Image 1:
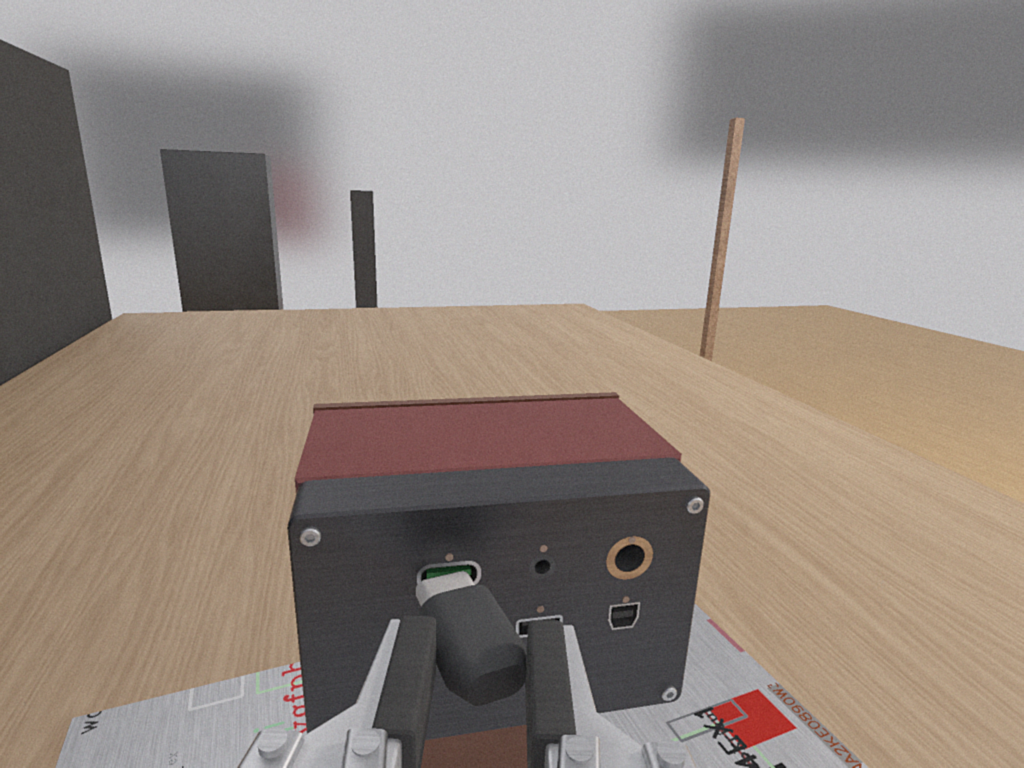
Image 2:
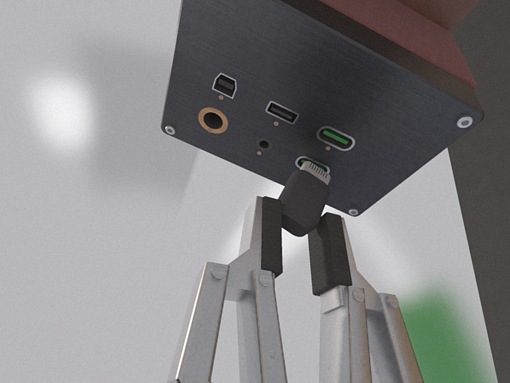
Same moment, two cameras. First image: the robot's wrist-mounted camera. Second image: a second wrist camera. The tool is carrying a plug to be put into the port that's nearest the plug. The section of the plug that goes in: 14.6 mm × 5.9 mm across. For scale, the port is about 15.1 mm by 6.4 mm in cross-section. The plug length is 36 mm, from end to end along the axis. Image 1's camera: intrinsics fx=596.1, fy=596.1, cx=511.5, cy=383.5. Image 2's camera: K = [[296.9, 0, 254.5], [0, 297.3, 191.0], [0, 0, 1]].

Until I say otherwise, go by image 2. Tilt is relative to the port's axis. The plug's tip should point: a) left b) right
a
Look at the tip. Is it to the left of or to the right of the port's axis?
right
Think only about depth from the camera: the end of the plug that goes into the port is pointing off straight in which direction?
Away from the camera
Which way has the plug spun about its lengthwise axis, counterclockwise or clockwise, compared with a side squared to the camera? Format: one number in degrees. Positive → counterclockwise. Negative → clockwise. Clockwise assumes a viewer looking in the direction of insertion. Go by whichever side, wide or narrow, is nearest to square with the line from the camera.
-13
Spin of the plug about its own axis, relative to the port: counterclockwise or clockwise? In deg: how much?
clockwise, 1 degree
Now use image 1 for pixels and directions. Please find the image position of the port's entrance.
(449, 576)
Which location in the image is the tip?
(442, 584)
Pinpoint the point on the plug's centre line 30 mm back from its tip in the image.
(485, 664)
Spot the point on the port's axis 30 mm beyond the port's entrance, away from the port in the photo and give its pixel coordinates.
(463, 658)
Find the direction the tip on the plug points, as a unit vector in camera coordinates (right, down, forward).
[-0.42, -0.29, 0.86]
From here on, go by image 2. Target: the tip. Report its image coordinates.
(316, 171)
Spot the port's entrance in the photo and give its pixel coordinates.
(312, 166)
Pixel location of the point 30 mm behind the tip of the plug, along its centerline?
(295, 214)
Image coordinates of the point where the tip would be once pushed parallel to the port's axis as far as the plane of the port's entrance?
(316, 167)
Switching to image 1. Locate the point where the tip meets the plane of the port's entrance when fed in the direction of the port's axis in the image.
(441, 578)
